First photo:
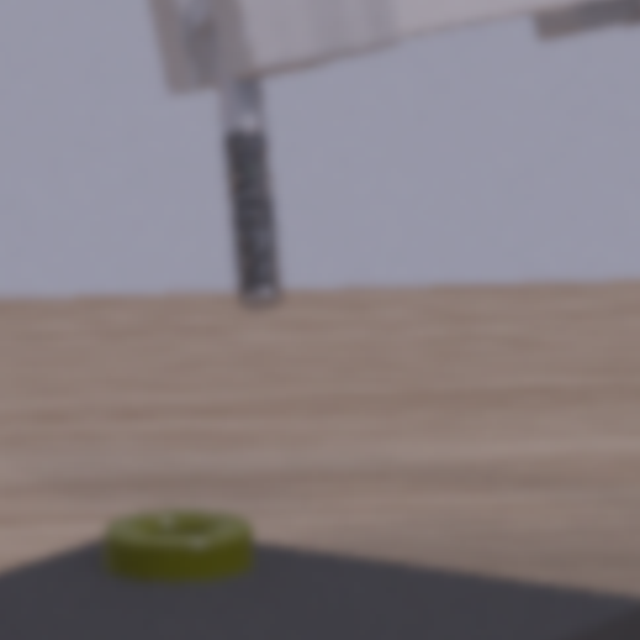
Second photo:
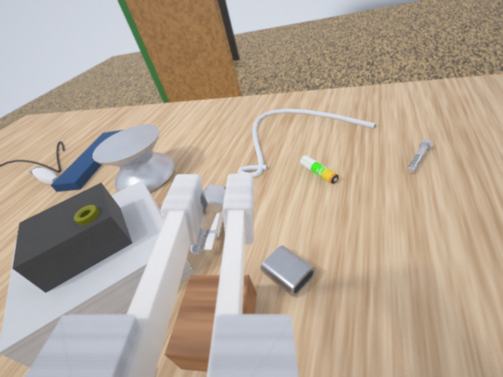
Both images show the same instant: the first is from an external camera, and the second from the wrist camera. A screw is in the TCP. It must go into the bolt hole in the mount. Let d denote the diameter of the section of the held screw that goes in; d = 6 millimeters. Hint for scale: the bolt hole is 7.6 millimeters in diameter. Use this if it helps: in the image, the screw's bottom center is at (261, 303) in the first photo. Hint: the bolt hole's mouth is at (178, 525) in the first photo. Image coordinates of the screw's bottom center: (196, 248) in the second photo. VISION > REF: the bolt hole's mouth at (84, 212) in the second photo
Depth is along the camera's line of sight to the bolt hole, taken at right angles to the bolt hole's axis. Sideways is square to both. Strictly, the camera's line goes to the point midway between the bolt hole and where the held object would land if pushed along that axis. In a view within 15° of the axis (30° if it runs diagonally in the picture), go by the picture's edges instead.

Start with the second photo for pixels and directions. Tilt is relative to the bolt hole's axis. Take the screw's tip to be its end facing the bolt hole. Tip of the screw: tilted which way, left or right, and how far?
17° to the left

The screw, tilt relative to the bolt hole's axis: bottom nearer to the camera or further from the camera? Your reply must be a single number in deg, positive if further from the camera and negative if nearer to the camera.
28

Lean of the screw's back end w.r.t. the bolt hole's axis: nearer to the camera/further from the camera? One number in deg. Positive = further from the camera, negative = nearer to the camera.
-28

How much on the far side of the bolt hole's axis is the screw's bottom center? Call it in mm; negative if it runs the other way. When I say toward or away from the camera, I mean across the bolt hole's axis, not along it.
-96

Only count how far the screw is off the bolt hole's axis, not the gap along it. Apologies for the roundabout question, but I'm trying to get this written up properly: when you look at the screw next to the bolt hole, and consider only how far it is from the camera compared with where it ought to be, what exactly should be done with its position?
Move it farther from the camera

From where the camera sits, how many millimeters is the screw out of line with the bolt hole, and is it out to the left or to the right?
35 mm, to the right
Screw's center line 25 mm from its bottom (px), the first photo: (243, 124)
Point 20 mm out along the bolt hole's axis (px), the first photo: (174, 332)
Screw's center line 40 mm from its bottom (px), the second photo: (213, 200)
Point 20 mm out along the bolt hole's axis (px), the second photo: (65, 191)
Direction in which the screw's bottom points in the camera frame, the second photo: [-0.31, 0.62, 0.72]
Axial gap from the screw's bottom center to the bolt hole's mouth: 5 mm
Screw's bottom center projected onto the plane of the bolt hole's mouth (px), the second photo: (199, 254)
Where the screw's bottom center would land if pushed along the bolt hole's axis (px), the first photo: (262, 342)
